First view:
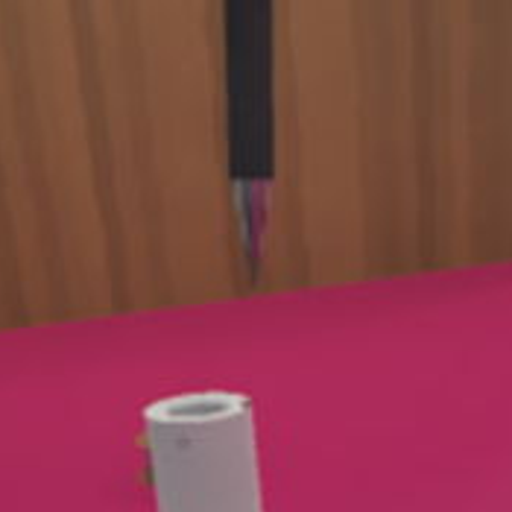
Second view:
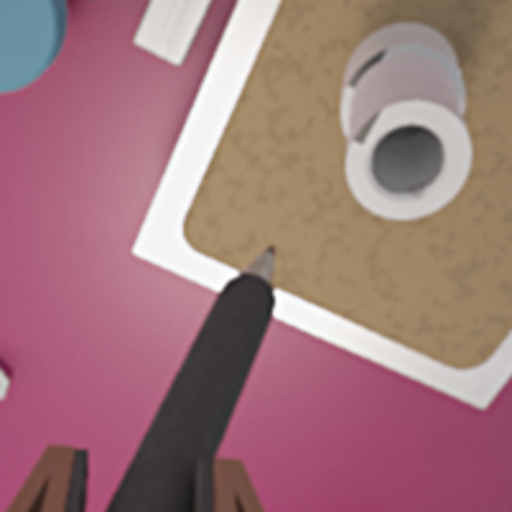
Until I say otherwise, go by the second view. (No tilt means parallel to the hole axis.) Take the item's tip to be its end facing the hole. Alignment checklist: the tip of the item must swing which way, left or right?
left

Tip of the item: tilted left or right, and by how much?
Right by 6°

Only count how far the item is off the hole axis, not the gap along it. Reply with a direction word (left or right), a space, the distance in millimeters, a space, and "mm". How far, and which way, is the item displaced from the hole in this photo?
left 25.8 mm

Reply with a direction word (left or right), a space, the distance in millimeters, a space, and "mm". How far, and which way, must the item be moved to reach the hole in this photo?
right 25.8 mm

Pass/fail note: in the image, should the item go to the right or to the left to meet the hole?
To the right

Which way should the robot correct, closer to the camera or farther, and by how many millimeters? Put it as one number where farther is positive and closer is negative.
-9.8 mm

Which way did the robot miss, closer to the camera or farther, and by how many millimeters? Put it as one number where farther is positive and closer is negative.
+9.8 mm
